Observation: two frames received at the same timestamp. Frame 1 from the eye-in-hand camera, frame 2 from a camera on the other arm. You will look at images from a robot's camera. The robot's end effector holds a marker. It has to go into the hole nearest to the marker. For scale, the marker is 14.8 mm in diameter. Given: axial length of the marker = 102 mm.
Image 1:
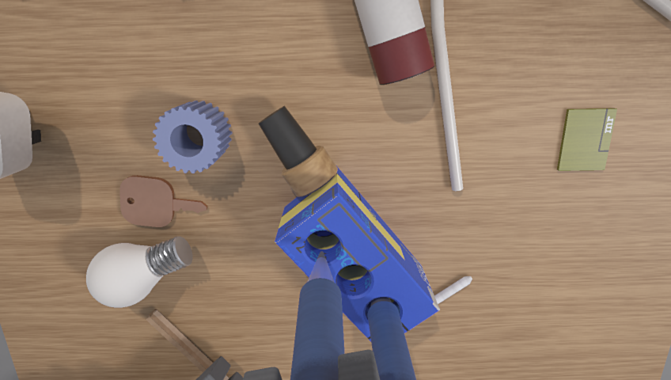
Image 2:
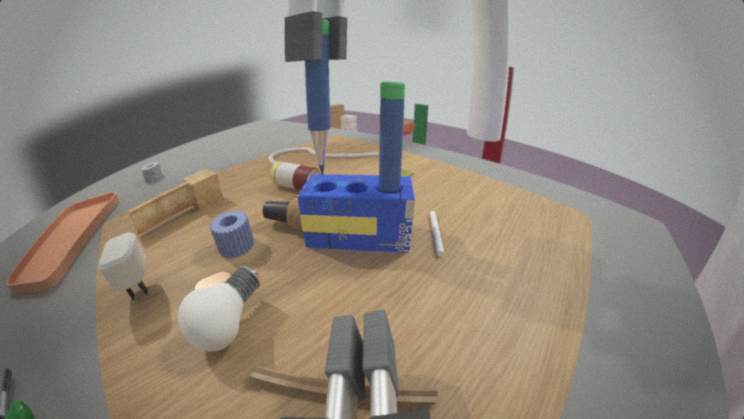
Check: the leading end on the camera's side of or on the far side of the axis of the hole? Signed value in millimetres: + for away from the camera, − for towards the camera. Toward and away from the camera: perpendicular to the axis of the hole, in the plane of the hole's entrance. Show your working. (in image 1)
Image 1: leading end at (321, 252), hole at (322, 248)
Image 2: leading end at (322, 174), hole at (325, 185)
Let g be the gap along the axis, d the offset away from image 1's camera, and s the offset to the right in image 1
s ≈ -0.3 mm
In image 1 it looks 2.0 mm out along the axis: 0.45 g + 0.89 d = 2.0
In image 2 it looks 7.7 mm out along the axis: 0.9 g - 0.35 d + 0.24 s = 7.7
Solving: g = 7.9 mm, d = -1.8 mm
Answer: -1.8
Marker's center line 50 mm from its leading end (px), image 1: (319, 327)
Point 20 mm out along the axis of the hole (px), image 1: (321, 271)
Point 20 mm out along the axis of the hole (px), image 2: (323, 158)
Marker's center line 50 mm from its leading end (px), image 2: (318, 101)
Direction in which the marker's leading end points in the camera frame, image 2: [-0.01, 0.86, 0.51]
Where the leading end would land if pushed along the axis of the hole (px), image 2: (323, 185)
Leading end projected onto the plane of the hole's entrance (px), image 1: (322, 244)

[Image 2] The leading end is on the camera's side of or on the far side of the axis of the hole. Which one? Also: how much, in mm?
Far side, 1.3 mm
